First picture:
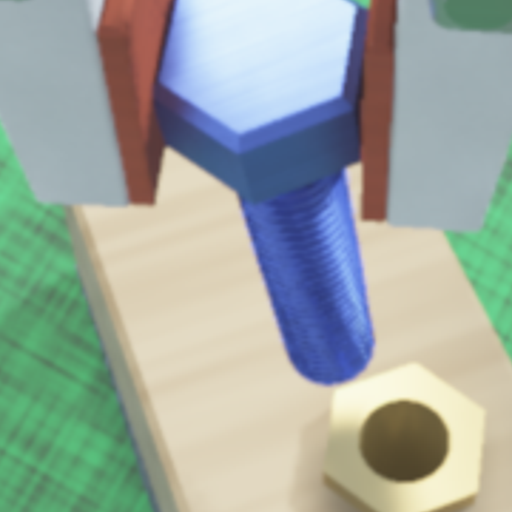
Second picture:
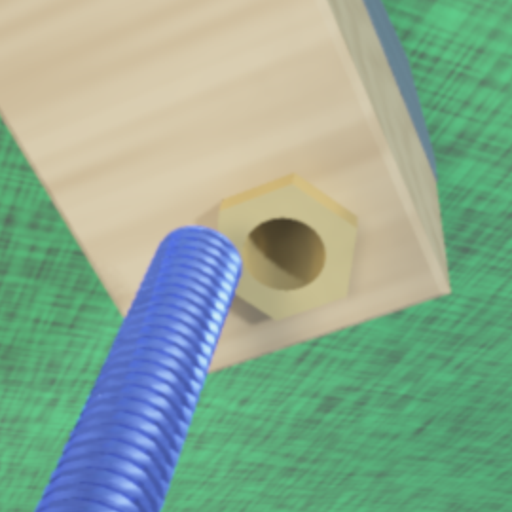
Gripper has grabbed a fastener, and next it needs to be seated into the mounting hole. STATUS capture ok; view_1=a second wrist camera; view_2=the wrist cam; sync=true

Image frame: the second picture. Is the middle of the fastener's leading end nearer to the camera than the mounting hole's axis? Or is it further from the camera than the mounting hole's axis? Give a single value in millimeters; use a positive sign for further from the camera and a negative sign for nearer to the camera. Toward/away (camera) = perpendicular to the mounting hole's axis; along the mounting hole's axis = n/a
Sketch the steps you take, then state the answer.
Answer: The second picture: tip at (200, 259), mounting hole at (284, 254)
The first picture: tip at (330, 345), mounting hole at (404, 440)
Let g be the gap along the axis, d the offset away from the second picture's camera, and s the offset to the right in the second picture
s ≈ -9.5 mm
In the second picture it looks 2.0 mm out along the axis: 0.49 g + 0.87 d + 0.07 s = 2.0
In the first picture it looks 9.2 mm out along the axis: 0.45 g - 0.88 d - 0.13 s = 9.2
Solving: g = 11.3 mm, d = -3.3 mm
Answer: -3.3
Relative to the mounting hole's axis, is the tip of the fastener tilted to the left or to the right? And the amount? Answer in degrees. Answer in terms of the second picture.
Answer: Right, 3 degrees
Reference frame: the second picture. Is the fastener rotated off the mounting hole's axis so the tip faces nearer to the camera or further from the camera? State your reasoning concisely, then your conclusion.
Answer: Tip at (200, 259)
30 mm back along its center line: (120, 458)
If it were straight, that would be at (147, 427)
The difference has a component of 38.4 px further from the camera
At about 8.79 px/mm, that's 38.4 / 8.79 = 4.4 mm
Its tail end leans asin(4.4 / 30) = 8° that way, so its tip points nearer to the camera
Answer: Nearer
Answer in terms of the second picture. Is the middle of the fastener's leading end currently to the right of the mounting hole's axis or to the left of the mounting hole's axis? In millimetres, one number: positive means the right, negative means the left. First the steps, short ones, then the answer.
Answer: Tip at (200, 259), mounting hole at (284, 254)
Gap along the axis ≈ 11.3 mm
Pushed straight in, it lands at (214, 214)
Its miss has a component of 77.2 px to the left
Scale that way ≈ 8.08 px/mm
Offset = 77.2 / 8.08 = 9.6 mm
Answer: -9.6
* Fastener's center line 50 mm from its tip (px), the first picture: (271, 100)
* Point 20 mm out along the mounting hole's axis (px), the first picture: (413, 350)
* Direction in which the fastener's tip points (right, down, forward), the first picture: [0.07, 0.52, 0.85]
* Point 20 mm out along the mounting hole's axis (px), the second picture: (269, 344)
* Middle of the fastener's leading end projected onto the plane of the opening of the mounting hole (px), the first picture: (330, 395)
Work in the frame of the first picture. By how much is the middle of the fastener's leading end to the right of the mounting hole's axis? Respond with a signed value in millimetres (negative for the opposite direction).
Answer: -8.7
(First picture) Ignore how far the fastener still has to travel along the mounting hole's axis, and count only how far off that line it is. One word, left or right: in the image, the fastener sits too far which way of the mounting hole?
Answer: left
